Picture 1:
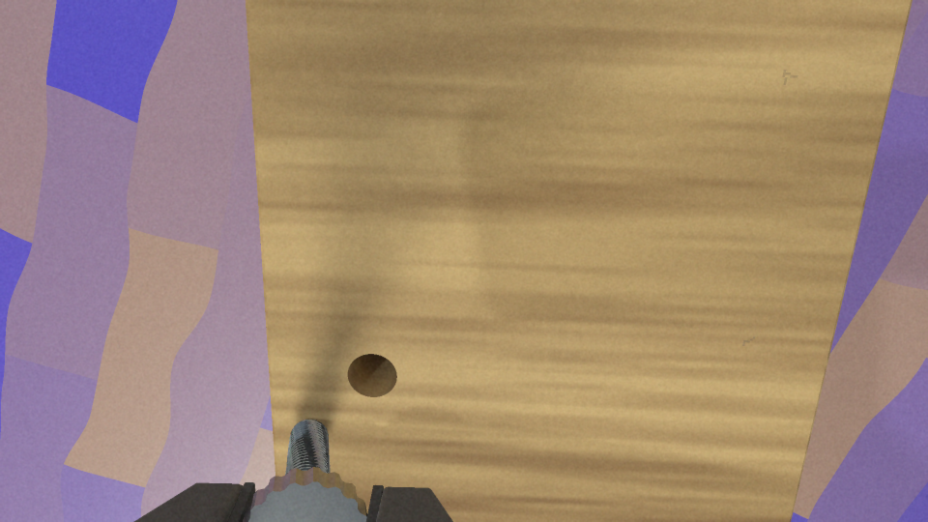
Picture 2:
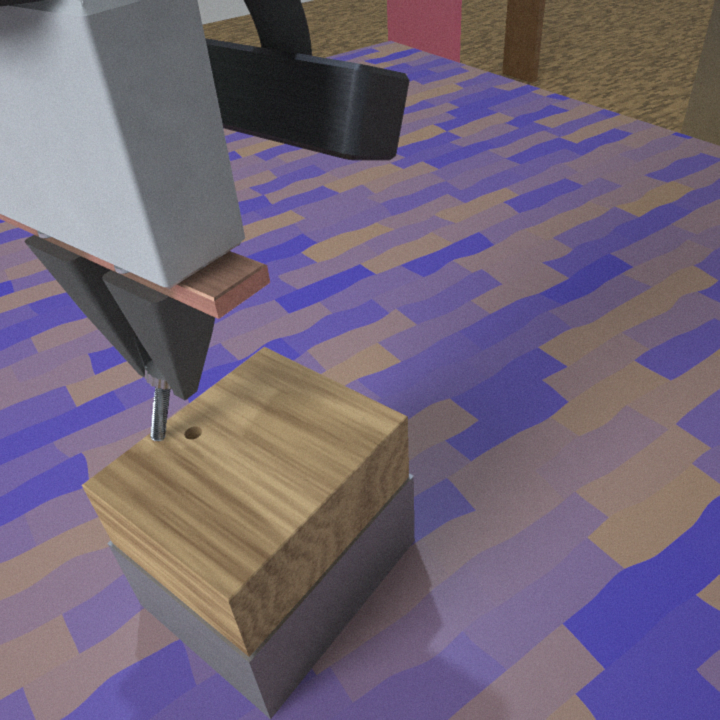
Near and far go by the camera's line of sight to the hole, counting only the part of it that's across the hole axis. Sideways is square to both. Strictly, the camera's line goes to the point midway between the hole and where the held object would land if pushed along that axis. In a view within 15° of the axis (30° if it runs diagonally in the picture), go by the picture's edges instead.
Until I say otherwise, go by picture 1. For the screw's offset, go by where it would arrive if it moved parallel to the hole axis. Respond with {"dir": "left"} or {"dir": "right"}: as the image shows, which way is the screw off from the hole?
{"dir": "left"}
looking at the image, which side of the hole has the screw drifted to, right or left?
left
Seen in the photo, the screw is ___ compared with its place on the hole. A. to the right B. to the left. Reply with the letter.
B
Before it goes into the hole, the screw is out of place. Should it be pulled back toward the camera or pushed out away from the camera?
Pulled back
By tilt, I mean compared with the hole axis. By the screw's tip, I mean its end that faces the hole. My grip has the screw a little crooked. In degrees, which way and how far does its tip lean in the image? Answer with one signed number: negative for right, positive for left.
6°
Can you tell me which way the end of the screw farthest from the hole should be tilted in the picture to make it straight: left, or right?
Left
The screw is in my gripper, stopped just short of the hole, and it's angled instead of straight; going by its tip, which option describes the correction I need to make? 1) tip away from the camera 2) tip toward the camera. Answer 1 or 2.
2
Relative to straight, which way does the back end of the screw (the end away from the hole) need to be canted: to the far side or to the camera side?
Far side
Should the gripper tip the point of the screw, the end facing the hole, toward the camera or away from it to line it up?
Toward the camera
